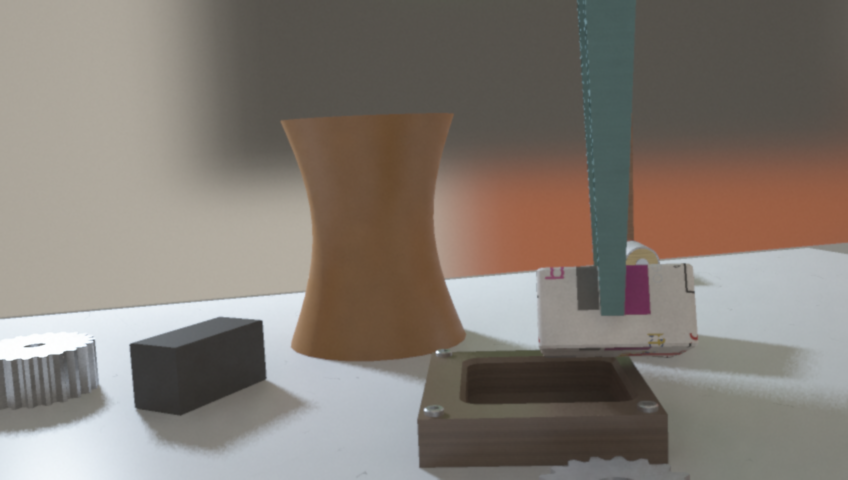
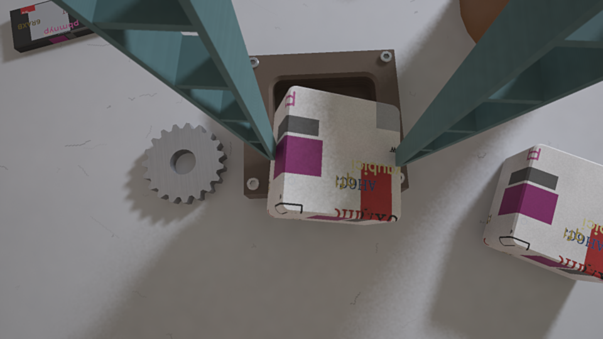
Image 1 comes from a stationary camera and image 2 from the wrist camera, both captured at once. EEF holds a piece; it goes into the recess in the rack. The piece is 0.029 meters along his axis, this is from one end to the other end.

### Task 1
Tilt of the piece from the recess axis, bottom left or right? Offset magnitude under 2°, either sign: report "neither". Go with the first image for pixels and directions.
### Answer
neither

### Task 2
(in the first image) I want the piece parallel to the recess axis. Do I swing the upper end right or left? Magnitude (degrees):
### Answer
1° right

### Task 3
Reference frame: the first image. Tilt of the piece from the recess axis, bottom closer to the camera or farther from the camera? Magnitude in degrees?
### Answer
19° closer

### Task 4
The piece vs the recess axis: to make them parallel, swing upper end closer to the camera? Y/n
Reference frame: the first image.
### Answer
yes

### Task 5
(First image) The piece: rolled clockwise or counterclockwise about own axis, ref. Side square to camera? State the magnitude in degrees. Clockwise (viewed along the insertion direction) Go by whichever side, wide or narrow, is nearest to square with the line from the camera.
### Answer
3° counterclockwise

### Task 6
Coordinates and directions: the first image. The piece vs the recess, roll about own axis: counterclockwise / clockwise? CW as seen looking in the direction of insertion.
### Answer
clockwise

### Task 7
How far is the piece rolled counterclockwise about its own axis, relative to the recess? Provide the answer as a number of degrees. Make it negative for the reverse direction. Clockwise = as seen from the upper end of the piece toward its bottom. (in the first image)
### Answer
-5
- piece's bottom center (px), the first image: [614, 352]
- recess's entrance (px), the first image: [543, 377]
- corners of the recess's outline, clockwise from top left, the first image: [467, 359], [609, 355], [635, 399], [464, 403]
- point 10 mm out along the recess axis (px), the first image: [542, 351]
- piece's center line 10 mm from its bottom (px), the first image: [612, 325]
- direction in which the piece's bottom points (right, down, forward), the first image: [0.00, 0.98, -0.20]
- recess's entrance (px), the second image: [325, 125]
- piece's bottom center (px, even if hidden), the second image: [323, 167]
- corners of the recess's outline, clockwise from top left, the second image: [271, 78], [374, 74], [384, 175], [273, 179]
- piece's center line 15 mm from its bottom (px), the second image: [334, 160]
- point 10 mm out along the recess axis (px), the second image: [326, 118]
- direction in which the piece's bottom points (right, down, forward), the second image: [-0.30, 0.21, 0.93]
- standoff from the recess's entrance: 1.00 cm
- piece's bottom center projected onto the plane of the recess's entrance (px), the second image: [322, 171]
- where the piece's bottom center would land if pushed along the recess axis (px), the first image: [614, 378]

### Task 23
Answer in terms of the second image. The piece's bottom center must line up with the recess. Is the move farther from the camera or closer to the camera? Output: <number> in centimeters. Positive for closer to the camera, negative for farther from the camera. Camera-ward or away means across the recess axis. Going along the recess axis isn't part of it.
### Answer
-2.67

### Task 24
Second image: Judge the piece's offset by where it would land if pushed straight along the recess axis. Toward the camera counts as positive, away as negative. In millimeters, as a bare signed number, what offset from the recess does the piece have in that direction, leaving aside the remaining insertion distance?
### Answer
26.7

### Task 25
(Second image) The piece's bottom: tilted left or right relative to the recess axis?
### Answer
left

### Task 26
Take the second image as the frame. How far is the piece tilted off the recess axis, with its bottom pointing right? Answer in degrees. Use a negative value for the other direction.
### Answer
-18
